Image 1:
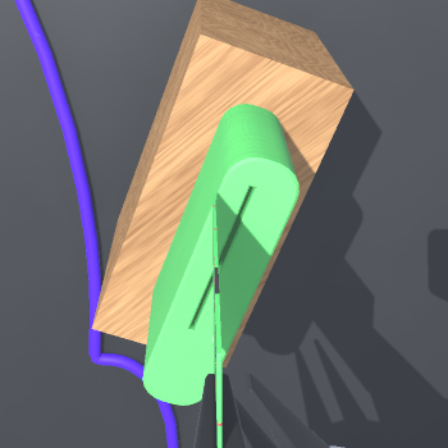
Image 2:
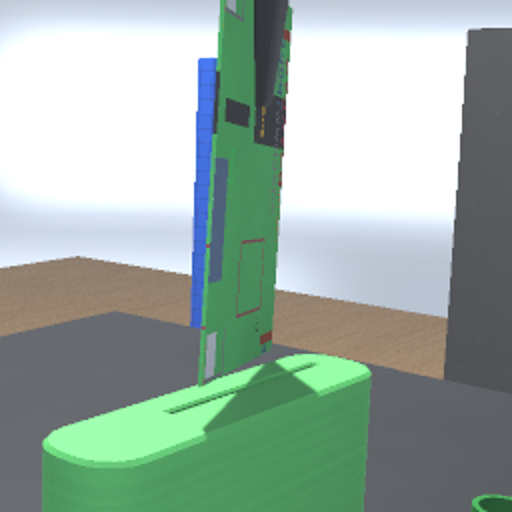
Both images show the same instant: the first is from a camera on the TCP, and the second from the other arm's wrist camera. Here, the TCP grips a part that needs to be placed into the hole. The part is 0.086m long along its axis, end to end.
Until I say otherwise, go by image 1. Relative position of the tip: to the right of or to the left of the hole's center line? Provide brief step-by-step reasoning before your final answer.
Tip at [214, 273], hole at [221, 262]
Gap along the axis ≈ 4.5 mm
Pushed straight in, it lands at [214, 265]
Its miss has a component of 7.1 px to the left
Scale that way ≈ 3.17 px/mm
Offset = 7.1 / 3.17 = 2.2 mm
Answer: left
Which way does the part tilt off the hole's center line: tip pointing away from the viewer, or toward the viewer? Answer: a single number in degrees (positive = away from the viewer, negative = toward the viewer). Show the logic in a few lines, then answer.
Tip at [214, 273]
50 mm back along its center line: [216, 368]
If it were straight, that would be at [217, 384]
The difference has a component of 15.4 px toward the viewer
At about 3.34 px/mm, that's 15.4 / 3.34 = 4.6 mm
Its tail end leans asin(4.6 / 50) = 5° that way, so its tip points away from the viewer
Answer: 5
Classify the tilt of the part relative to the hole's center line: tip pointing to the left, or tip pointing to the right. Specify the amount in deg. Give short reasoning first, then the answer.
Tip at [214, 273]
50 mm back along its center line: [216, 368]
If it were straight, that would be at [217, 384]
The difference has a component of 0.1 px to the right
At about 4.13 px/mm, that's 0.1 / 4.13 = 0.0 mm
Its tail end leans asin(0.0 / 50) = 0° that way
Answer: 0°
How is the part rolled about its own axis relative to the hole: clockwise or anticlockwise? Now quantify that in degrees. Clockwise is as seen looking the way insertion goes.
21° anticlockwise
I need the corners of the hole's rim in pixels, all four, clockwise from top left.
[249, 188], [254, 190], [194, 329], [189, 328]
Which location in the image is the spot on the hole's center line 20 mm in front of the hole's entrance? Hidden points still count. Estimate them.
[222, 298]
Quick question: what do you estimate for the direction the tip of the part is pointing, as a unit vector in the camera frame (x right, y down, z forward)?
[-0.02, -0.28, 0.96]
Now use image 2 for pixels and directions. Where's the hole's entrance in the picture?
[248, 385]
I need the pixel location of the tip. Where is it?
[238, 366]
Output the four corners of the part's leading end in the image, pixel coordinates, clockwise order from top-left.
[199, 385], [266, 350], [269, 350], [204, 386]
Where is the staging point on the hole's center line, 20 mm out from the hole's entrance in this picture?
[252, 299]
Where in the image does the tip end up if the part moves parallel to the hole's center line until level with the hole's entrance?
[238, 385]
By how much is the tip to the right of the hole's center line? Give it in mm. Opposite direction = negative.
-2.4
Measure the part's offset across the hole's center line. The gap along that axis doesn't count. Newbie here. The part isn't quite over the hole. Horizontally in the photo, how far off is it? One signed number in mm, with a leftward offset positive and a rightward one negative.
+2.4 mm
